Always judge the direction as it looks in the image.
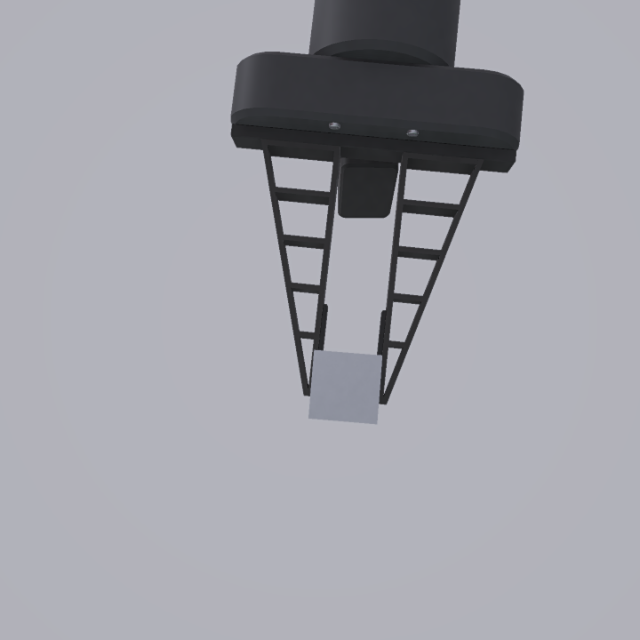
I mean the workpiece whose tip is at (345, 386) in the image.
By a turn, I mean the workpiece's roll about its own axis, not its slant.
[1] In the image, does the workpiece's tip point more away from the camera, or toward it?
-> Toward
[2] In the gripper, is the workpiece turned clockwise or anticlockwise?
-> Anticlockwise
